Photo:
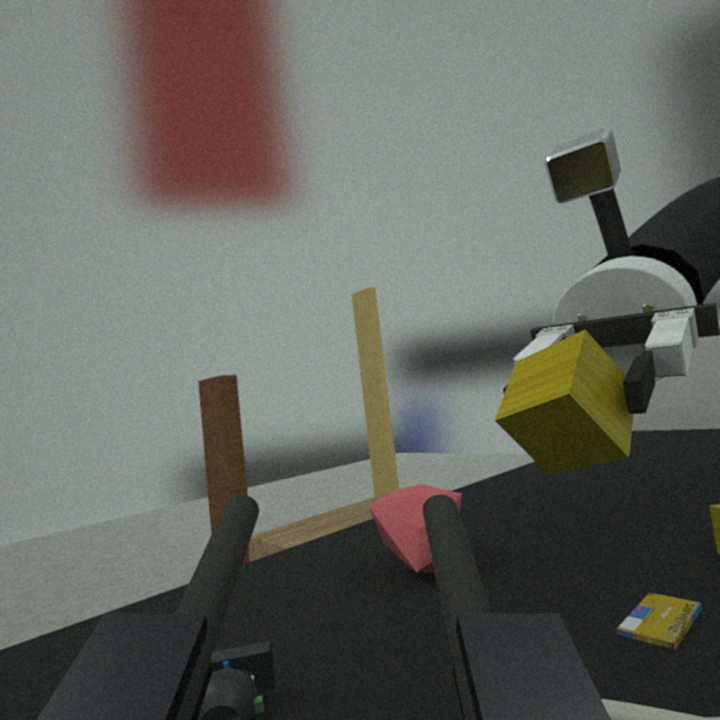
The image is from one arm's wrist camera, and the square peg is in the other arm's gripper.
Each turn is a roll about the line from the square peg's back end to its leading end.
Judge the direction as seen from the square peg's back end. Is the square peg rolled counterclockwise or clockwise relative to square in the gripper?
Clockwise
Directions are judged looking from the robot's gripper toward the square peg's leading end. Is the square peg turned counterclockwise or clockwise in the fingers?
Clockwise
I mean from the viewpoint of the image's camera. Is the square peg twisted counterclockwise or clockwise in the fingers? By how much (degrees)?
21.3° counterclockwise
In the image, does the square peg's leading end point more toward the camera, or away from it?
Toward
